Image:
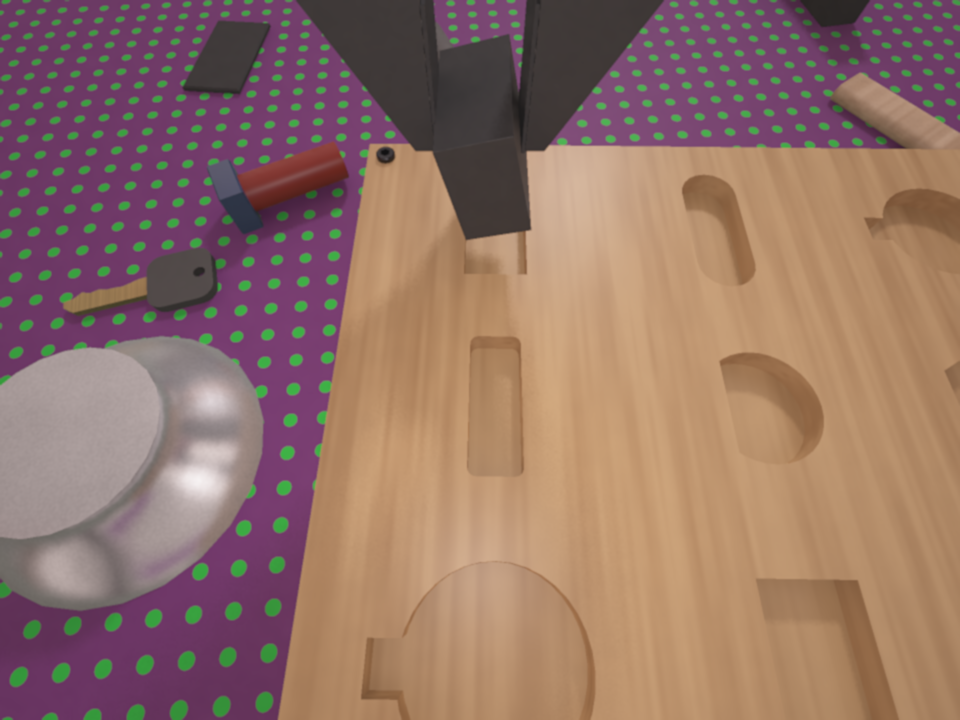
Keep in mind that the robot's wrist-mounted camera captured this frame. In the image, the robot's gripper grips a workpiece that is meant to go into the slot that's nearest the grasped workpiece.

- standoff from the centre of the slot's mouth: 13.9 mm
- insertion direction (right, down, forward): [0.00, 0.42, 0.91]
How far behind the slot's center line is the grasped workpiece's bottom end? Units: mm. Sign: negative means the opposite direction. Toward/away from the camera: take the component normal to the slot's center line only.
0.2
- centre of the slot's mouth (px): [495, 224]
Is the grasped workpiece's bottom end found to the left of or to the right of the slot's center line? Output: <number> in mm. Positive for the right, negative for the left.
0.0
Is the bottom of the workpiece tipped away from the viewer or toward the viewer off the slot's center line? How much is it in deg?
1 degree toward
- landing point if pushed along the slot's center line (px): [495, 223]
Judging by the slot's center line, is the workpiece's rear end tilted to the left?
yes
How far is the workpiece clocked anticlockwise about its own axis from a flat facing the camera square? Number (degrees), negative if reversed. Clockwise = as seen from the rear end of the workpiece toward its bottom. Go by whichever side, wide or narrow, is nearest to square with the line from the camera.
-9
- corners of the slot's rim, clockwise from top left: [467, 179], [524, 180], [527, 274], [463, 273]
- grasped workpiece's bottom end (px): [497, 185]
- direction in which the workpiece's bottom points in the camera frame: [0.23, 0.43, 0.87]
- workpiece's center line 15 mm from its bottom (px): [484, 134]
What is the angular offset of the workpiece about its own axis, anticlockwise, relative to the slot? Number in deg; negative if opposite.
1
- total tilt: 13 degrees
